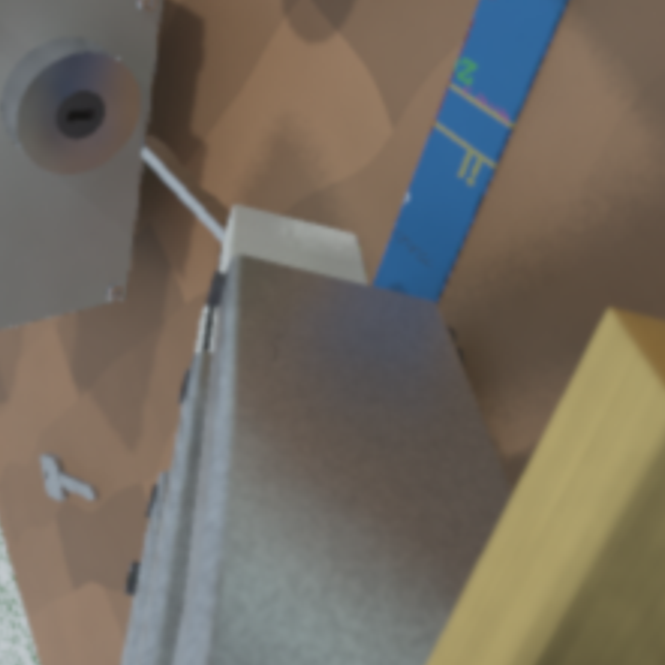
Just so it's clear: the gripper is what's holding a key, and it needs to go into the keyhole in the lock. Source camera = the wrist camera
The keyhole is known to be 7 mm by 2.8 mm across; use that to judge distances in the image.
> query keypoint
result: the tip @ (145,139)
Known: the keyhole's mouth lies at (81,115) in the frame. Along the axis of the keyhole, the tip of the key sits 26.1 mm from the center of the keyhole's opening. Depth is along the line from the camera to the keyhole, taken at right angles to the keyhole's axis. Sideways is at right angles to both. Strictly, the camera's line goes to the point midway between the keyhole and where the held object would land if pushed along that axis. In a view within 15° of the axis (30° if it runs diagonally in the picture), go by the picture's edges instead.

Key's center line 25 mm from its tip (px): (219,218)
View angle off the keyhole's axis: 35.1°
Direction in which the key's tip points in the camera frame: [-0.65, -0.65, 0.39]
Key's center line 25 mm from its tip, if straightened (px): (208,195)

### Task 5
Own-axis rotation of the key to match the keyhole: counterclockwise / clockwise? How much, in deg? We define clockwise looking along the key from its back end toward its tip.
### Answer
Unclear from this view: probably between 3.0° counterclockwise and 34.0° counterclockwise. A closer look or another angle would help.

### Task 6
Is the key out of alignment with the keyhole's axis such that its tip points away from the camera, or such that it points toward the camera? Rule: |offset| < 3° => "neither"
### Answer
Toward
